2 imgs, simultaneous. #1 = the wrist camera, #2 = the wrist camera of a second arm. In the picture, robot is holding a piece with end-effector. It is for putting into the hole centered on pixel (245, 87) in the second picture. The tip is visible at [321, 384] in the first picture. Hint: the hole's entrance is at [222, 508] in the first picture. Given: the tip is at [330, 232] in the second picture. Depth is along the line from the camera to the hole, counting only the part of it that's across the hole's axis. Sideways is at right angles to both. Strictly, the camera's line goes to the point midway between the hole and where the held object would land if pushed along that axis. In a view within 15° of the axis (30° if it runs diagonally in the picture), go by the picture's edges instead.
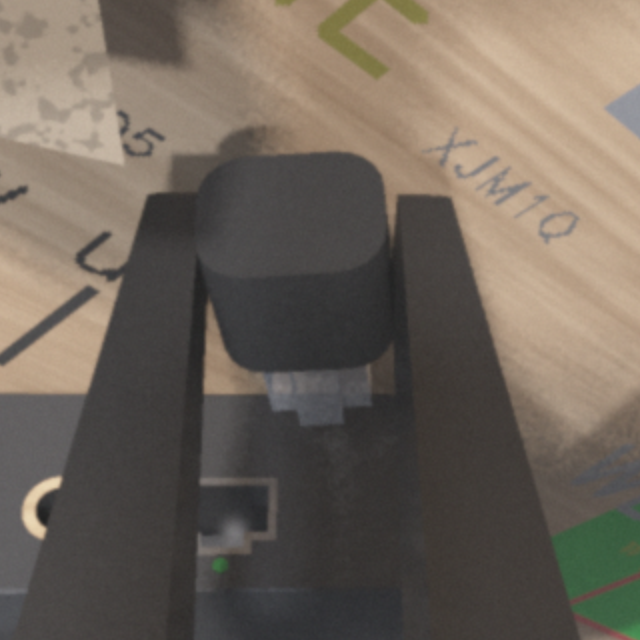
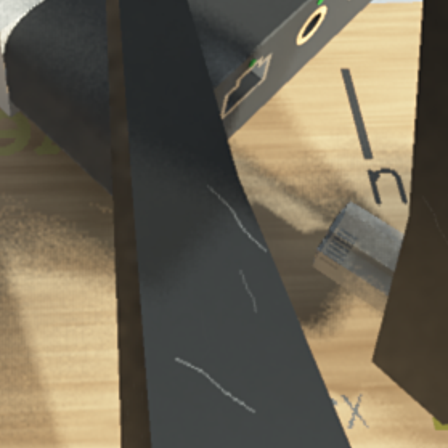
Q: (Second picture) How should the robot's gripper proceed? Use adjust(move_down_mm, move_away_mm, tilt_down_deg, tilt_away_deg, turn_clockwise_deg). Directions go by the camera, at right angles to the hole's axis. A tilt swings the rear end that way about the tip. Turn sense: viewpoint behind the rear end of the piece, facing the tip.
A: adjust(-11.5, 6.1, 7, 0, 0)
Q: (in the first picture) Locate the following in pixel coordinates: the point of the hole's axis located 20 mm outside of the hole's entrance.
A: [215, 430]
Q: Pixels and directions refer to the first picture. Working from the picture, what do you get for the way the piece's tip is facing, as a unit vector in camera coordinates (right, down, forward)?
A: [0.06, 0.50, 0.86]
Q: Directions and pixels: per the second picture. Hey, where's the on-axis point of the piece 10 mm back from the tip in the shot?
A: [382, 266]
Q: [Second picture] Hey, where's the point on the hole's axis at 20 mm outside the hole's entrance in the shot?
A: [328, 150]
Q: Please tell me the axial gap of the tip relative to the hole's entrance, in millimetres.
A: 29.9
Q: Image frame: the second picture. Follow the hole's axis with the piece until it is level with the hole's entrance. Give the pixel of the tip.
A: [202, 127]
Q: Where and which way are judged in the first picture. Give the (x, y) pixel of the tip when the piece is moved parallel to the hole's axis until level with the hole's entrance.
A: [318, 506]
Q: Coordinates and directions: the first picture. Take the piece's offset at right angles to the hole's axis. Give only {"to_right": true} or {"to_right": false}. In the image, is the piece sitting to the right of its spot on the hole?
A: {"to_right": true}
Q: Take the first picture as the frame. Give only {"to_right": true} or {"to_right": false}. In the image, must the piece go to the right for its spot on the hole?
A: {"to_right": false}
